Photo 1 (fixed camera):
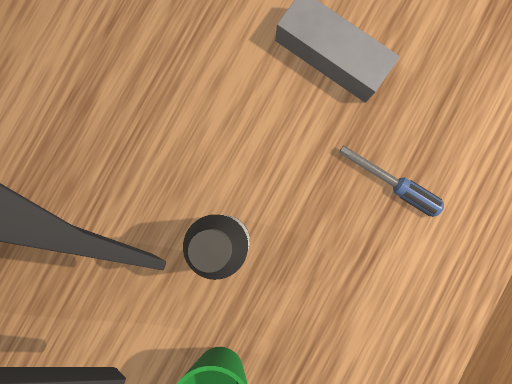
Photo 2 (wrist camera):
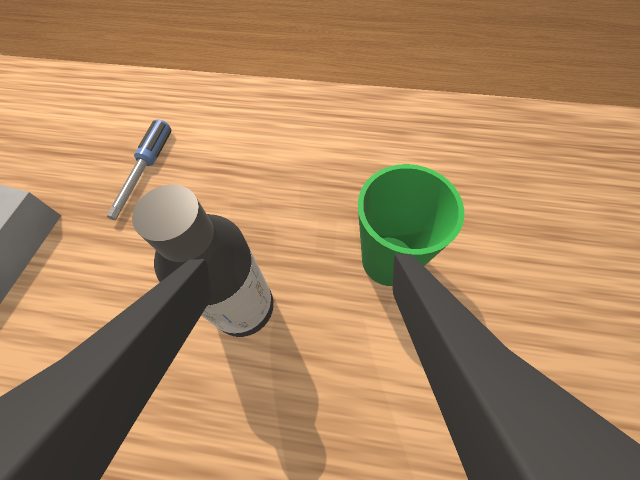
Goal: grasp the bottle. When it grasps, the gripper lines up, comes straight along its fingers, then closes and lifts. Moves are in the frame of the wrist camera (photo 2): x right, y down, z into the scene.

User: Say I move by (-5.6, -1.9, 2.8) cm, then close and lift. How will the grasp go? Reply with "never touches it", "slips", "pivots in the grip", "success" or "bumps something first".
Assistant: success

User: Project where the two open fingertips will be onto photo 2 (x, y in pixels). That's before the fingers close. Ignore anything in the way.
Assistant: (109, 231) and (261, 227)
